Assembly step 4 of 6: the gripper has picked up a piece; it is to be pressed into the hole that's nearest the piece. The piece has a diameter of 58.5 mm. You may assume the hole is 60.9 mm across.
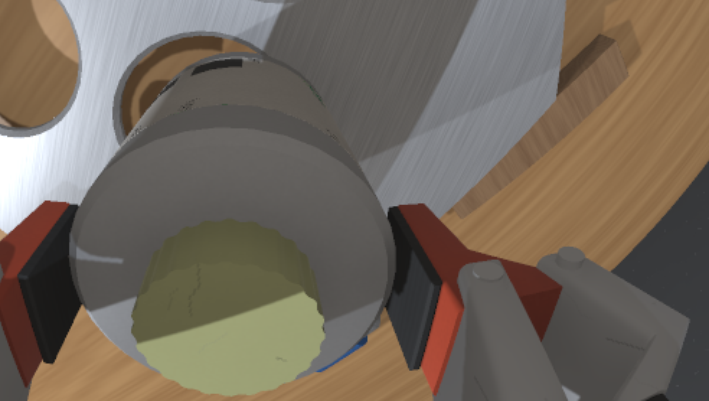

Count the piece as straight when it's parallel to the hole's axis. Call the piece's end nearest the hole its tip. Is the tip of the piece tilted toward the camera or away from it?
away

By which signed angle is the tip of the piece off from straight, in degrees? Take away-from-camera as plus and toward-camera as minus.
+6.4°

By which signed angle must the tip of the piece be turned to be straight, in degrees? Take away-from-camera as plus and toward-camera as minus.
-6.4°

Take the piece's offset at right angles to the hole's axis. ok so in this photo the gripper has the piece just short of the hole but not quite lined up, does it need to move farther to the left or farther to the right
farther to the left

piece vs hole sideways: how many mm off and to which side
12.1 mm, right
